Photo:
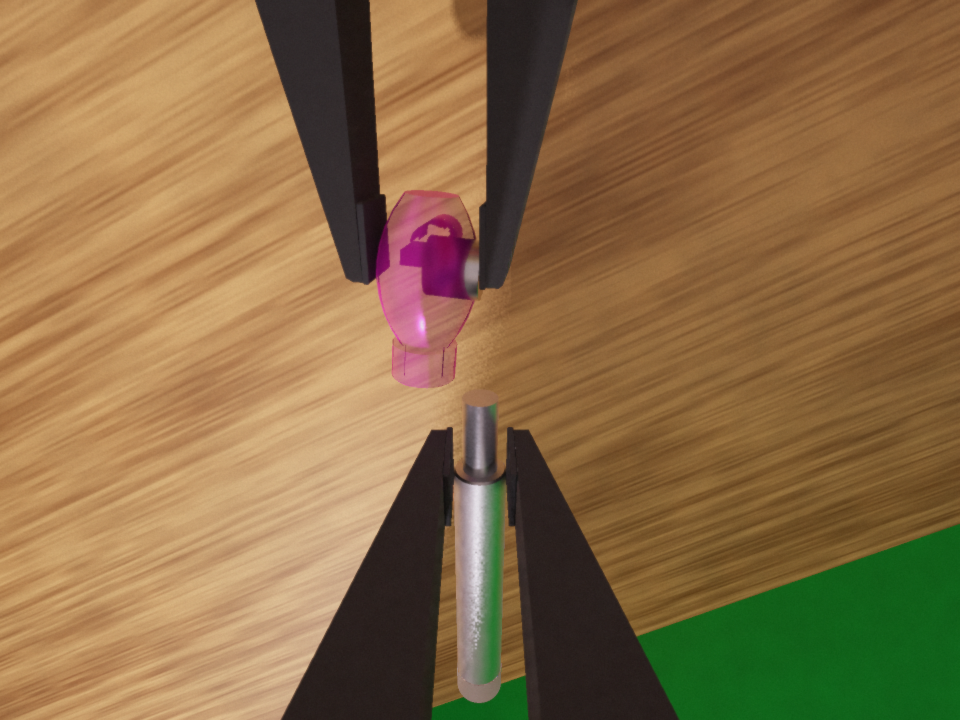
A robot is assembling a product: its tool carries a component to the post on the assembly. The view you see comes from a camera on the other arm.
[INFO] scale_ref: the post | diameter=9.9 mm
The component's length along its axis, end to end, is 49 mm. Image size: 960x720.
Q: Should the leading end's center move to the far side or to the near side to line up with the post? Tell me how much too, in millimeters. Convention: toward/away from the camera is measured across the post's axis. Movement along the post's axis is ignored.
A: Near side, 7.8 mm

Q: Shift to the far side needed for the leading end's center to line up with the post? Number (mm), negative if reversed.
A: -7.8

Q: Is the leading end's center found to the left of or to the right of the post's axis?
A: Left

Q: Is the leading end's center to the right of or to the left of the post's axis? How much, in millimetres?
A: Left, 15.4 mm

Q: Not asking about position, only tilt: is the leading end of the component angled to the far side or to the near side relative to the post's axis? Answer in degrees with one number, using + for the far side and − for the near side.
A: -1

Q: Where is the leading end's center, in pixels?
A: (423, 374)

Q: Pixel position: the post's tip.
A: (480, 397)

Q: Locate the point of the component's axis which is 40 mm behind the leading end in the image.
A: (430, 229)

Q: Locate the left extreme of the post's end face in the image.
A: (461, 398)

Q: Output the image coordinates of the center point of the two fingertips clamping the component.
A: (431, 278)

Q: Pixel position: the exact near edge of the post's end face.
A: (481, 406)

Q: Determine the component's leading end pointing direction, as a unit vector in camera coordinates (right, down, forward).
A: [-0.08, 0.92, 0.39]

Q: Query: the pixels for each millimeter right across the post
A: 3.7

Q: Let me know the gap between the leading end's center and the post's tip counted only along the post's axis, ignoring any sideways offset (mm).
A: 3.5 mm

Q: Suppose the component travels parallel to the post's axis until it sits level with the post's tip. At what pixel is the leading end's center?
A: (424, 385)
